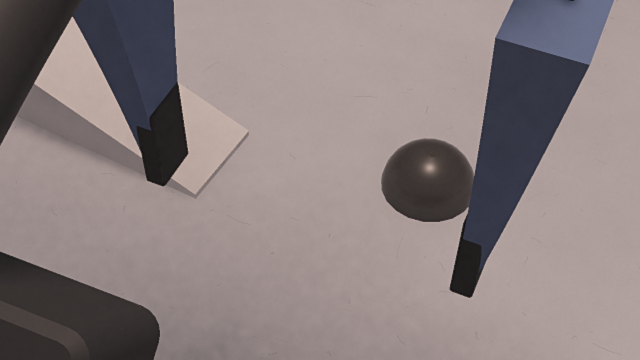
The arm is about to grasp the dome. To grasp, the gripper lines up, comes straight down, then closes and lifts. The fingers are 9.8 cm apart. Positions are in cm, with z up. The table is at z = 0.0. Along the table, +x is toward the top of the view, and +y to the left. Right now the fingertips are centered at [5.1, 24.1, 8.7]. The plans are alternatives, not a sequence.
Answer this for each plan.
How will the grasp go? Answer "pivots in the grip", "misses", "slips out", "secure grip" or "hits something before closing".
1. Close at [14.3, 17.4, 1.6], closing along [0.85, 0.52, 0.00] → slips out
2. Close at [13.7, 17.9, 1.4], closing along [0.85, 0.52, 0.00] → slips out
